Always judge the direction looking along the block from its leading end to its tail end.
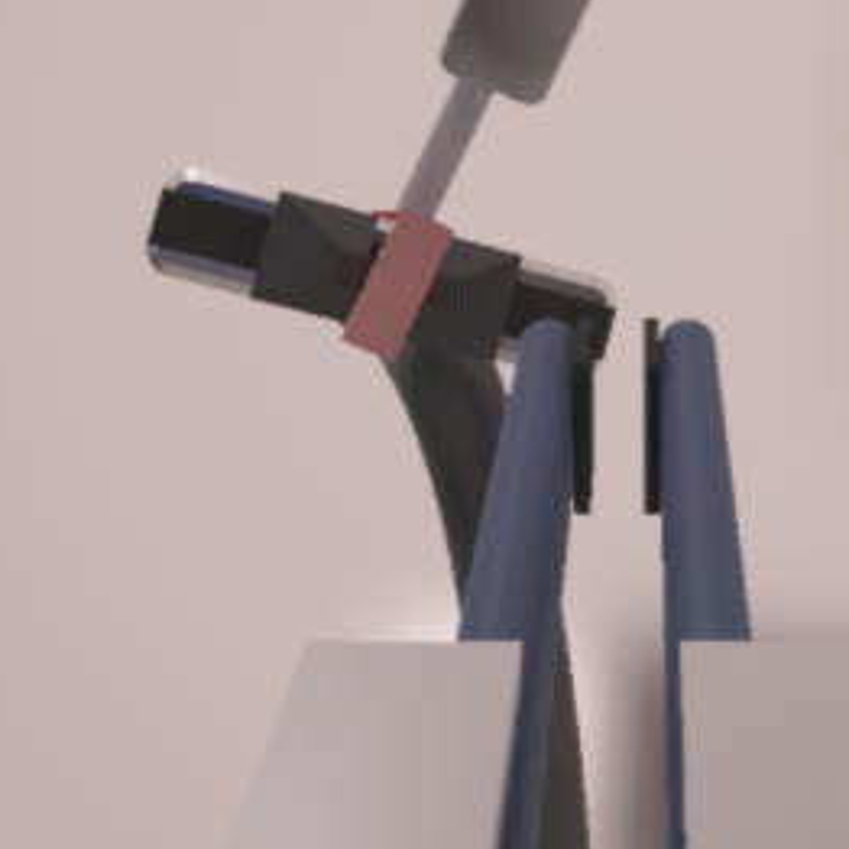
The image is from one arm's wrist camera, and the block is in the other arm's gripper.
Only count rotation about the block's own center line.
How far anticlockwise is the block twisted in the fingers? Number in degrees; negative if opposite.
-10
